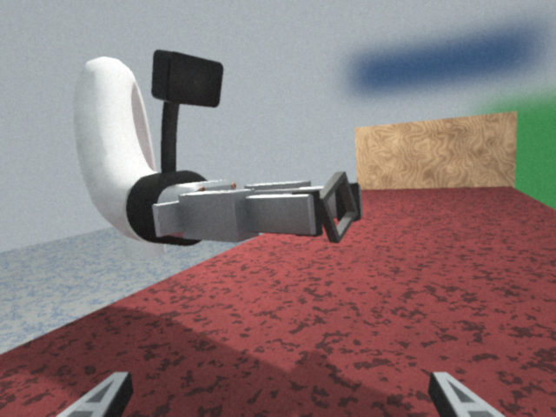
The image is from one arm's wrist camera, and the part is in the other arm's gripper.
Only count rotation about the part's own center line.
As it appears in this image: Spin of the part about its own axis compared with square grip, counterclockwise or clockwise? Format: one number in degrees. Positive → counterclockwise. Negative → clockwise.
26
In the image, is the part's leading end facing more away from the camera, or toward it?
Toward
